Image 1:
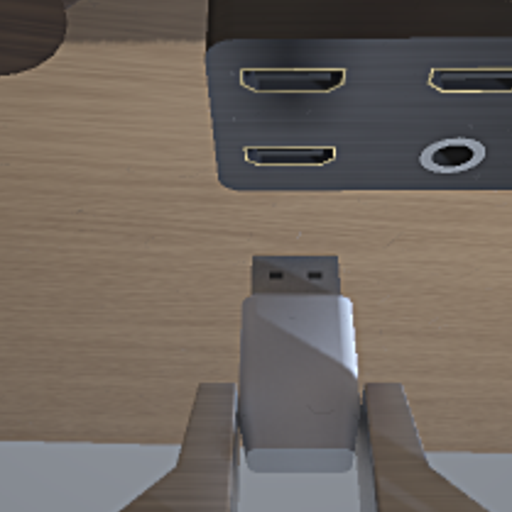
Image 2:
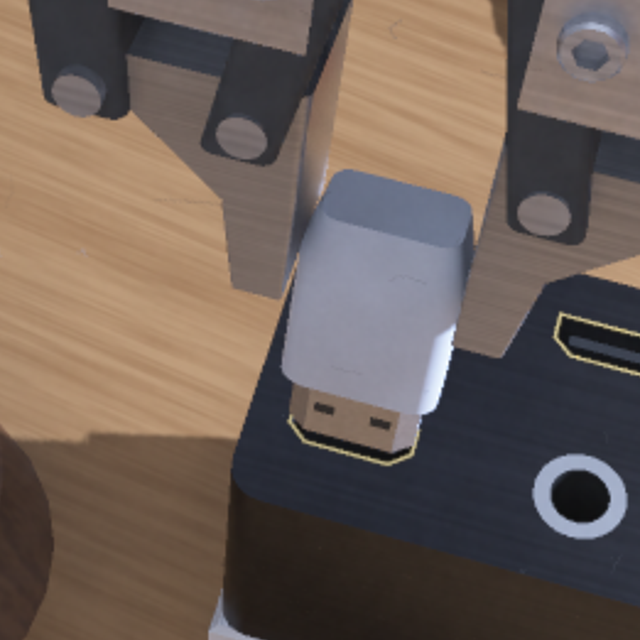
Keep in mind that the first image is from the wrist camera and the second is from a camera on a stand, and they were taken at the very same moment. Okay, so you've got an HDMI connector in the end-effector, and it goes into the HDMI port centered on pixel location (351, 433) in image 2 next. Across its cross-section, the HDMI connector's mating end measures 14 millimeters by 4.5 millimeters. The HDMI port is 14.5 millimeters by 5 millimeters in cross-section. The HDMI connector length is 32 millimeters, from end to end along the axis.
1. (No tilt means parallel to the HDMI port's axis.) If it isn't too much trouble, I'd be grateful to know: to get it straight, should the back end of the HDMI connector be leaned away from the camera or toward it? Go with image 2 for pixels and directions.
Toward
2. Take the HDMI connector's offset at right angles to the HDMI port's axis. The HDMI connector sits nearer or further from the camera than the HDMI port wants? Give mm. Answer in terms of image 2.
Nearer, 7.7 mm.
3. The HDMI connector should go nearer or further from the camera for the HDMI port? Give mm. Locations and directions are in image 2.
Further, 7.7 mm.
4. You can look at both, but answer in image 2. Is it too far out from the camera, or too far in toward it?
Too far in toward the camera, 7.7 mm.
